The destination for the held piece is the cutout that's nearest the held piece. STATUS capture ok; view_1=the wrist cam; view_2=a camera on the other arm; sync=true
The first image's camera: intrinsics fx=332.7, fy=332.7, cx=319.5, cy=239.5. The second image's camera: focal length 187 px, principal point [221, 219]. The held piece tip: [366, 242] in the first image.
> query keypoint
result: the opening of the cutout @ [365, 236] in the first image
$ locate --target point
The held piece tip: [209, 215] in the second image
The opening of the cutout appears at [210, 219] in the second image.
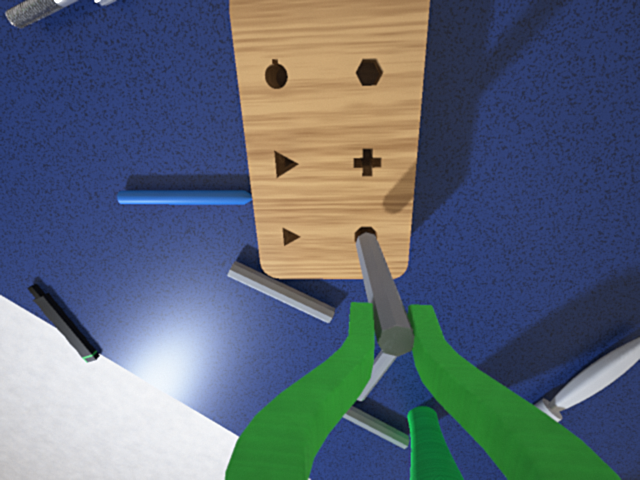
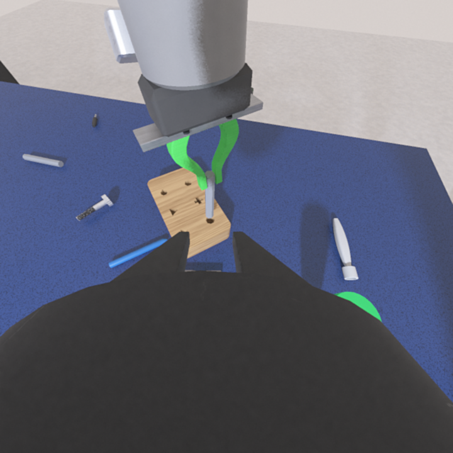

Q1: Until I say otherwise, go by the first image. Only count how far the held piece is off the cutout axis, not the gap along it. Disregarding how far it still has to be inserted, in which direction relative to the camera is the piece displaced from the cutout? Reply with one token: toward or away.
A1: toward
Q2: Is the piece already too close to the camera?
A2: Yes
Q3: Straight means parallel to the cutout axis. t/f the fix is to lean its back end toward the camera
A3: false
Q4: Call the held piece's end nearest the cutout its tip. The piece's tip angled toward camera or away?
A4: away
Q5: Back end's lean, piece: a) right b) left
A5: a
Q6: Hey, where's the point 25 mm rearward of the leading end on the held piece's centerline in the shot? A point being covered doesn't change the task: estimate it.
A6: [374, 266]
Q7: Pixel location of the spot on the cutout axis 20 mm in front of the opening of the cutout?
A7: [367, 254]
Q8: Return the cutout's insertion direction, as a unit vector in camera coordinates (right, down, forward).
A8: [0.08, -0.41, 0.91]
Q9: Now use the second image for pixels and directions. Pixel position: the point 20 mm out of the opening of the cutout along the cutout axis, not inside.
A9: [209, 212]
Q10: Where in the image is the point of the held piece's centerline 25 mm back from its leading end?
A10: [209, 203]
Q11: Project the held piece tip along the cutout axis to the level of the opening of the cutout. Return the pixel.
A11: [209, 219]
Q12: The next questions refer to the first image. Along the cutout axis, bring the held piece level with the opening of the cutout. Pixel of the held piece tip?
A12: [365, 234]
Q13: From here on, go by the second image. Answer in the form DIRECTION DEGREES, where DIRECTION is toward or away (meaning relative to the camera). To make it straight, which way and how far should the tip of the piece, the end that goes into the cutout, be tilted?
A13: away 4
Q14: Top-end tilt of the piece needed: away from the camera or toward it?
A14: The top end needs tilting 4° toward the camera.
